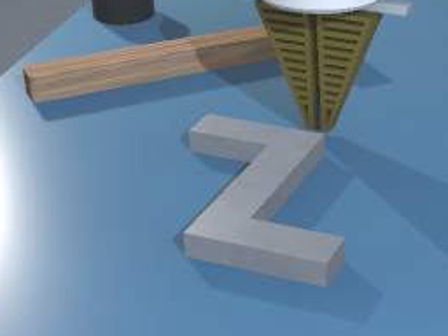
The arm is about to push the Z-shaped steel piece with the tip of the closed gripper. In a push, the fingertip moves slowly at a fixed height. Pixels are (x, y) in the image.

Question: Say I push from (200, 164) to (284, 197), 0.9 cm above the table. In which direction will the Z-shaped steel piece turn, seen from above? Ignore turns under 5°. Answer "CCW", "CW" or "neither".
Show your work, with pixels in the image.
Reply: In the image, it goes mostly right.
The center of mass is at (260, 190).
The push's line passes through the center of mass.
Pushing right, through the center of mass, slides it with almost no turn.
Answer: neither
